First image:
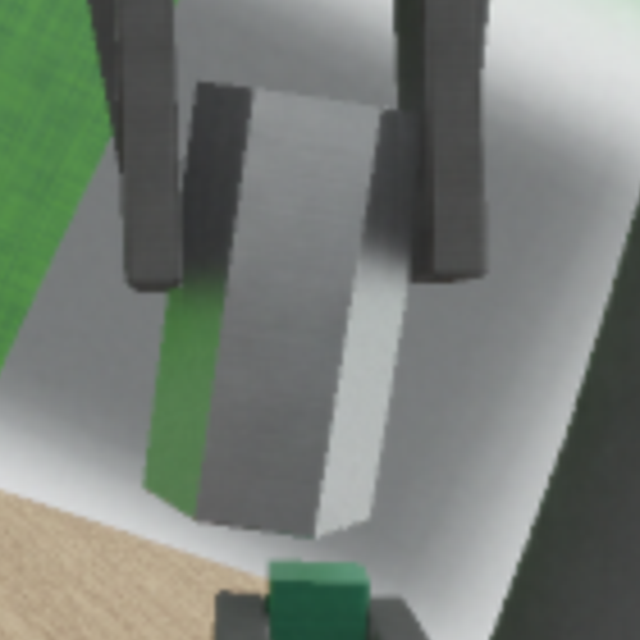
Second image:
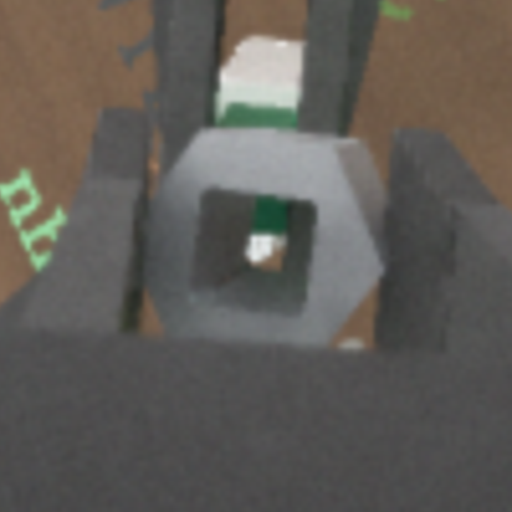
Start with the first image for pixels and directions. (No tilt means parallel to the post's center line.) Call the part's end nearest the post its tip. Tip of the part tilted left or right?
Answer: Left
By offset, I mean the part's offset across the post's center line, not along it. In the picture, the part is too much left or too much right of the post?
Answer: Too much left
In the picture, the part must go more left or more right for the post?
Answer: More right
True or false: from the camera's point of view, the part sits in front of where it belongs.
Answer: False
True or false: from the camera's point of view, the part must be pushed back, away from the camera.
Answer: False
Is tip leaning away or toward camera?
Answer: away
